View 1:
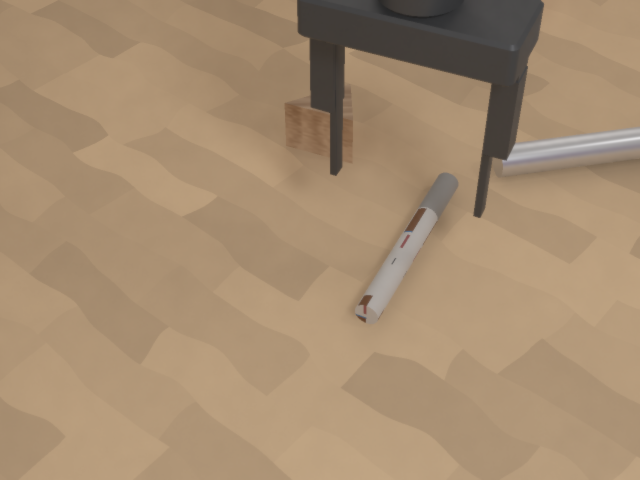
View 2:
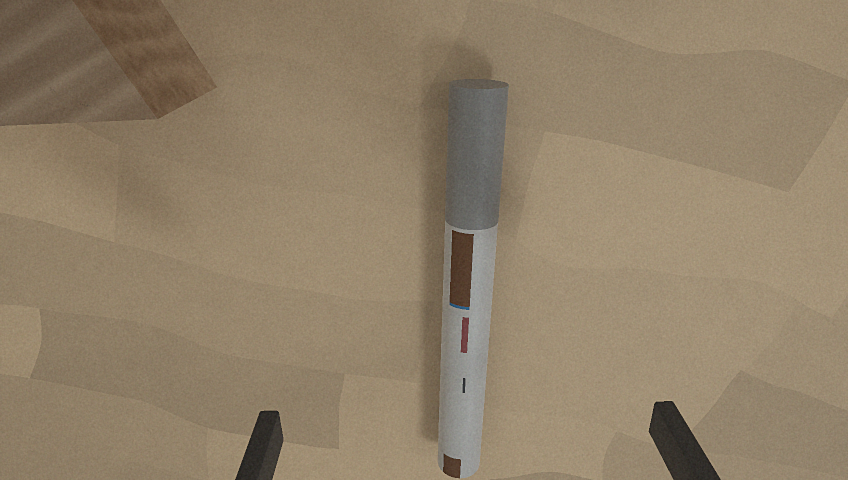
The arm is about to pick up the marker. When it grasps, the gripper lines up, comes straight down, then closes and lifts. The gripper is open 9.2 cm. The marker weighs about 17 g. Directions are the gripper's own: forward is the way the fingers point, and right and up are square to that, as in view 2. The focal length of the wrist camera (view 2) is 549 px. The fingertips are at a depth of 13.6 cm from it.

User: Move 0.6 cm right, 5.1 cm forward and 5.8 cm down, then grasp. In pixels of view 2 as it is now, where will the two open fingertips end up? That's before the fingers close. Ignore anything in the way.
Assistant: [348, 443] and [591, 437]

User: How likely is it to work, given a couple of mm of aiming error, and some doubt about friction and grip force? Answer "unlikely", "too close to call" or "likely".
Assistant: likely
